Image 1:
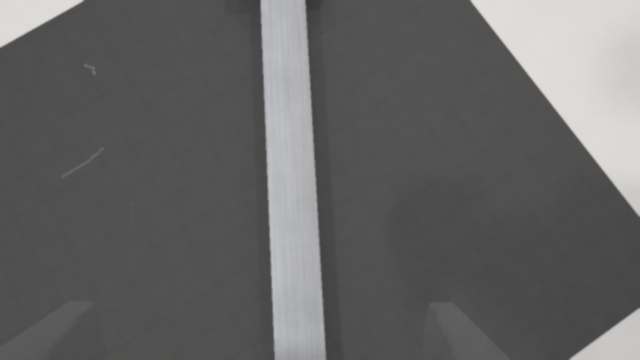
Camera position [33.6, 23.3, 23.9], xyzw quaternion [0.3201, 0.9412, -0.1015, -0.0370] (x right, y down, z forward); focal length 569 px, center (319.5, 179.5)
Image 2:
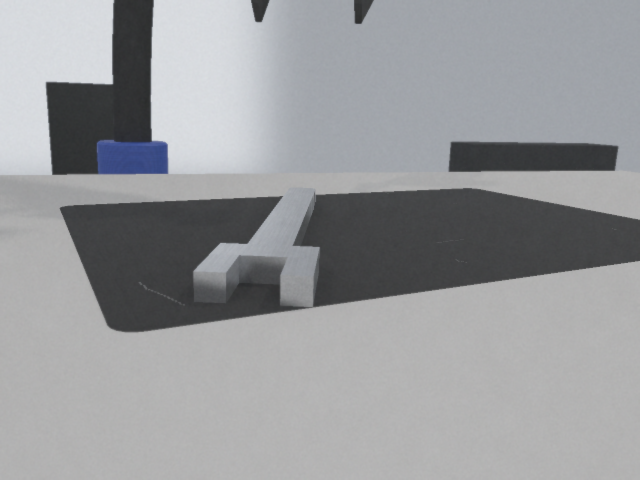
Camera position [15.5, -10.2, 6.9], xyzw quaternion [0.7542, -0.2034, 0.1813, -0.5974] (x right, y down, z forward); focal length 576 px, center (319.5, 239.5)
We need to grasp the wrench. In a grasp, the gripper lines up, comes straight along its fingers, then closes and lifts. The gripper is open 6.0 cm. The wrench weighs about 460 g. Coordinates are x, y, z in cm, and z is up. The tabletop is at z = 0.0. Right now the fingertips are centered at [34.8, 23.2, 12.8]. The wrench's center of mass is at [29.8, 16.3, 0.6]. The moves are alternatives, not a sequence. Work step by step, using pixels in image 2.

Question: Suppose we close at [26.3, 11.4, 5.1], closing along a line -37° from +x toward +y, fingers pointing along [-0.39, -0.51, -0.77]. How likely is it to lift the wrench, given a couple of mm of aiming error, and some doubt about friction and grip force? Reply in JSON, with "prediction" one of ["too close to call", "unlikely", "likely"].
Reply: Open fingertips: [198, 148] and [340, 153]
Their height above the table: 5.1 cm
Way in: clear.
Between the pads: nothing. They close 4.5 cm short of it.
Answer: {"prediction": "unlikely"}

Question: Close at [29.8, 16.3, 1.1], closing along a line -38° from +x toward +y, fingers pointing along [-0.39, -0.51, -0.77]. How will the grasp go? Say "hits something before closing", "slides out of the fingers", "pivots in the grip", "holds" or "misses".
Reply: Open fingertips: [230, 216] and [342, 222]
Their height above the table: 1.1 cm
Way in: clear.
The fingers overlap it by 0.8 cm from their tips.
Width at the pads: 2.0 cm
Once gripped, the pads press on it about 5° from head-on.
Weight: about 460 g
Center of mass: [284, 229]
The pads can hold that.
Answer: holds
